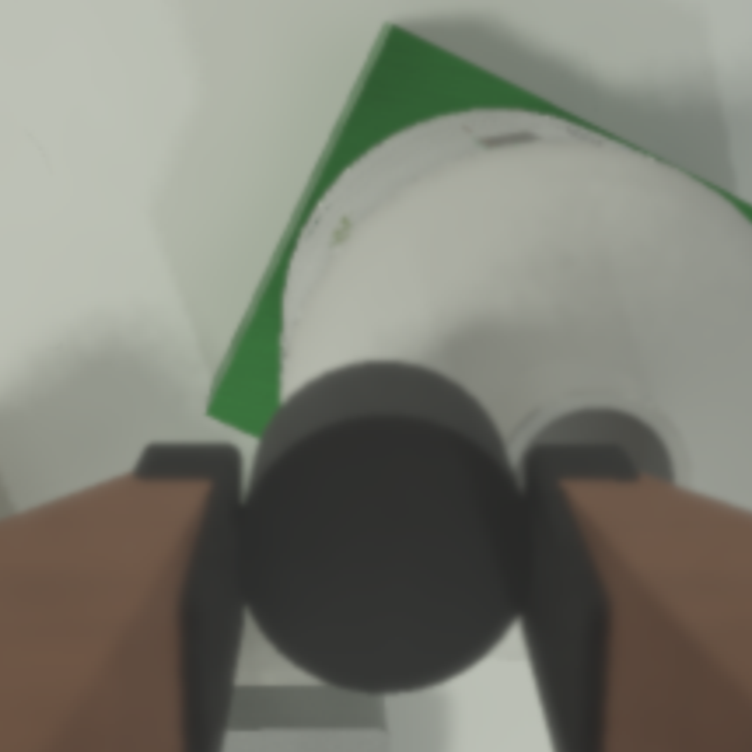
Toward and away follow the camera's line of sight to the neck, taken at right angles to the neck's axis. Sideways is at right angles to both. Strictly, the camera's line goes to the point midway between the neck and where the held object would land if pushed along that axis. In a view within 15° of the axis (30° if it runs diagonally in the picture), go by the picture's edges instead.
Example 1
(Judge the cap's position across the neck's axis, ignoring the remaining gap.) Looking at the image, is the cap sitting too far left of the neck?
Yes
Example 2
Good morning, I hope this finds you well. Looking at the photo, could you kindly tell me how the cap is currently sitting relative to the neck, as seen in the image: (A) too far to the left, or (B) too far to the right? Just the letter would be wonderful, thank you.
A
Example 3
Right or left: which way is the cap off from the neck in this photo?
It's off to the left.
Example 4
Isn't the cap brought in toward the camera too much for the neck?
Yes
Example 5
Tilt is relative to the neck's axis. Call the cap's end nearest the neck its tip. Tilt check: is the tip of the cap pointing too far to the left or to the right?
right
